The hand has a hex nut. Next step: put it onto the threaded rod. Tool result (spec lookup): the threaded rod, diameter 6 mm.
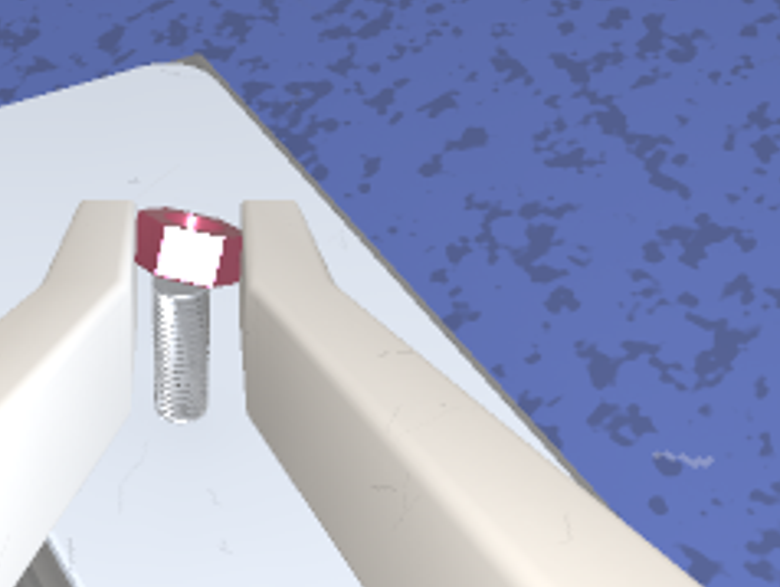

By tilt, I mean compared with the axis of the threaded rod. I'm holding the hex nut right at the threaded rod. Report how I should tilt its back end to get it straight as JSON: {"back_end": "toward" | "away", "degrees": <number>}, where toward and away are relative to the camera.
{"back_end": "toward", "degrees": 29}
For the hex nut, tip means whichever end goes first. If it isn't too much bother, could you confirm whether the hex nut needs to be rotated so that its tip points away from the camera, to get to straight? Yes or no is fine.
Yes
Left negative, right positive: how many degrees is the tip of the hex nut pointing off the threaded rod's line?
-13°
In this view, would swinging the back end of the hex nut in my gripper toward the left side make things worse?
No
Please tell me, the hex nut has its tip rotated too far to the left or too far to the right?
Too far to the left.
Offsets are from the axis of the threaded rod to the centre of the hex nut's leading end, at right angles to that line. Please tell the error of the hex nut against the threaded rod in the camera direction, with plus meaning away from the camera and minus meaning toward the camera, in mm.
-3.5 mm
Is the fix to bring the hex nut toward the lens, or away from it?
Away from the lens, 3.5 mm.
